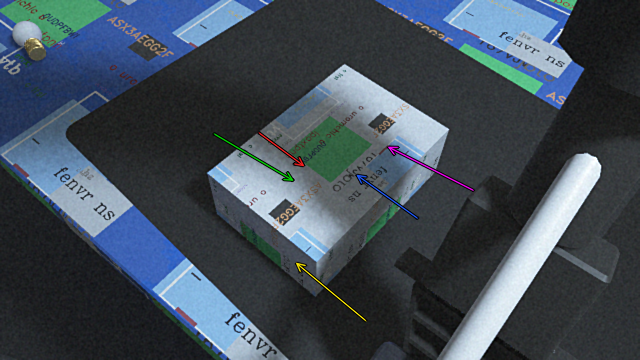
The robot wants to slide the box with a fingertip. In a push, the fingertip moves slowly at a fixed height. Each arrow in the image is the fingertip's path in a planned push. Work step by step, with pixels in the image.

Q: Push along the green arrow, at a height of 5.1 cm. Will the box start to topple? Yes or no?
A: Center of mass: [330, 172]
Path: [214, 133] to [292, 180]
The push is 5.1 cm up, and the edge of the base is 6.6 cm past the center of mass.
Tipping takes table friction over about 1.3, and most tables have less.
Answer: No
